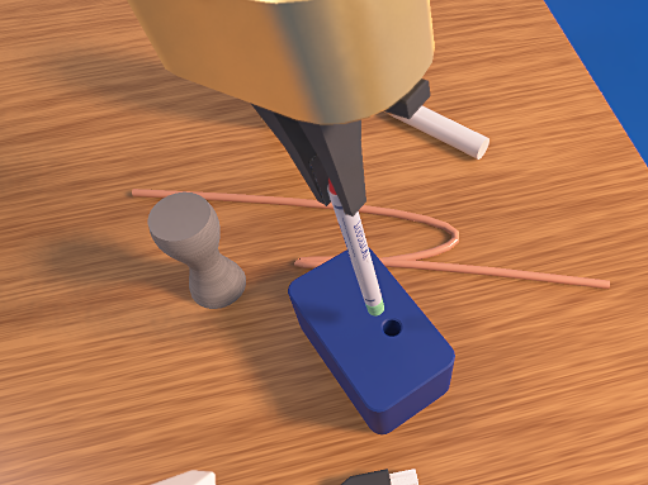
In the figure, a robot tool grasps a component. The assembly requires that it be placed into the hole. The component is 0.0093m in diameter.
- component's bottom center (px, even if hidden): (376, 308)
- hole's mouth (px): (391, 327)
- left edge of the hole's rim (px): (382, 327)
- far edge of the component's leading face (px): (375, 303)
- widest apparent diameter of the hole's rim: 18 px
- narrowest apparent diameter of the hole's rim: 16 px
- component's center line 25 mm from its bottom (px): (369, 286)
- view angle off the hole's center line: 26°
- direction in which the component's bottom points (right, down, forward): [0.09, 0.49, 0.87]
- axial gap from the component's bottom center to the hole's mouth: 18 mm
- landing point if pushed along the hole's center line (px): (377, 323)

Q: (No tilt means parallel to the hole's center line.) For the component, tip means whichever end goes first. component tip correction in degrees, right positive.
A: -5

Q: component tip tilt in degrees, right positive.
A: 5

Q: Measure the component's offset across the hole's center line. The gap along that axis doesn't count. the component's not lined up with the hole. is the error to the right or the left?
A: to the left

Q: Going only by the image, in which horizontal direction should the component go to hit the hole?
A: Rightward

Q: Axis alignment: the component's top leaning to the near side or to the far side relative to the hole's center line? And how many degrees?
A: 1° to the near side

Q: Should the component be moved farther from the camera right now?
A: No
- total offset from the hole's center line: 8 mm
